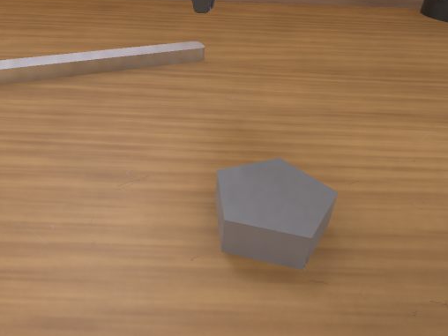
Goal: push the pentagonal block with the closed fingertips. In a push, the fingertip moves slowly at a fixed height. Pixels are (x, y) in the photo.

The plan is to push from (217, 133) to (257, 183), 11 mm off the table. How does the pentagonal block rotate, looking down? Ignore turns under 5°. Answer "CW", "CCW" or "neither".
neither

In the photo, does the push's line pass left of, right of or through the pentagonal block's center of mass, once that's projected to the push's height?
Through it

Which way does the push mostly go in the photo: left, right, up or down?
down
